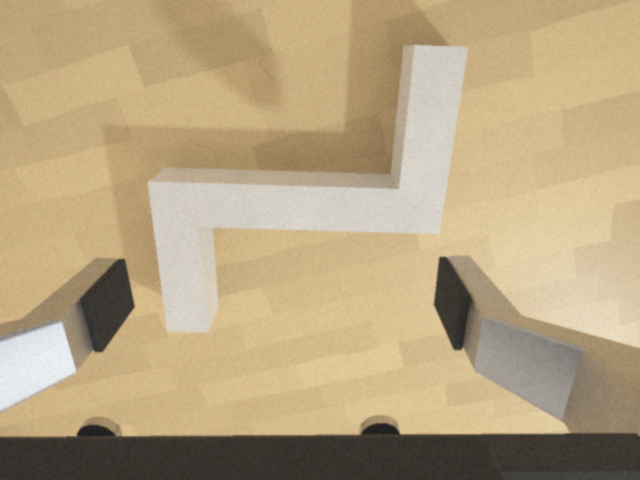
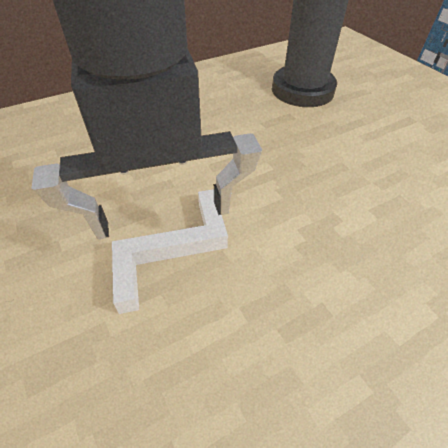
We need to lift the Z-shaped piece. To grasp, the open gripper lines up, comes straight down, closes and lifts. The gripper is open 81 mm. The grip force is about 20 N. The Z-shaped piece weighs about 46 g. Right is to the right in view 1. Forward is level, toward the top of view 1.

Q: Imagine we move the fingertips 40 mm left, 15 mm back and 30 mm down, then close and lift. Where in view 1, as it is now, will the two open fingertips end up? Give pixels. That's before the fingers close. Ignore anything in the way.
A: (57, 278) and (293, 277)

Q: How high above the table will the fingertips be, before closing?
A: 23 mm

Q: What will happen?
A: The fingers miss it, and close on air.
